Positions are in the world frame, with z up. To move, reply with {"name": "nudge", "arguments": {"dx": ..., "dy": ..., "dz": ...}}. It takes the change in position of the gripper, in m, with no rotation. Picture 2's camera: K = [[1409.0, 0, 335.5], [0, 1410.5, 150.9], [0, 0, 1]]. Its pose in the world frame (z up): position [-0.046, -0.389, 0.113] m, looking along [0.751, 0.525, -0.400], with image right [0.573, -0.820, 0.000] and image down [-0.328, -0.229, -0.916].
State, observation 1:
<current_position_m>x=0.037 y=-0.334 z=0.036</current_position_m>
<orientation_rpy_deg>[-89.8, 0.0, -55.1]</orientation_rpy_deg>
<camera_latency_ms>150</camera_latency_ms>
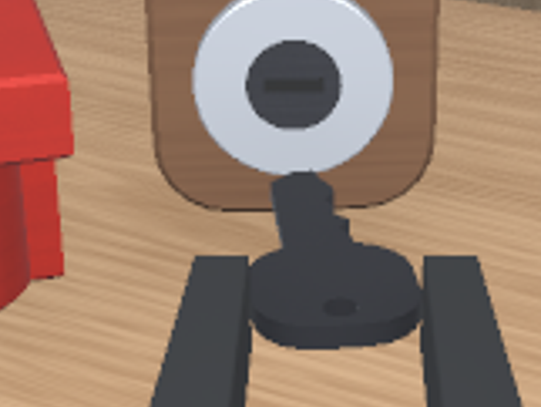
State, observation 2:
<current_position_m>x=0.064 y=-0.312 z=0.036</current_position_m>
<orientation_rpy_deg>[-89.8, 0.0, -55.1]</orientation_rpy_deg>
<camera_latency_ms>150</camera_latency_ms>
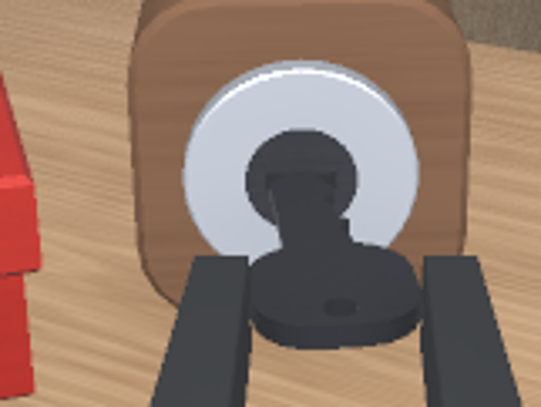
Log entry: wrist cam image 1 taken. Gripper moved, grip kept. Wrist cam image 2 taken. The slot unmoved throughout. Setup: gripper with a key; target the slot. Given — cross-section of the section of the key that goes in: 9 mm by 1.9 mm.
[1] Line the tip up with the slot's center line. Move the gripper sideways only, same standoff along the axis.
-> {"name": "nudge", "arguments": {"dx": 0.000, "dy": 0.000, "dz": -0.001}}
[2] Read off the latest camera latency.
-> 150 ms
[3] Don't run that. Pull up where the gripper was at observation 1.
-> x=0.037 y=-0.334 z=0.036
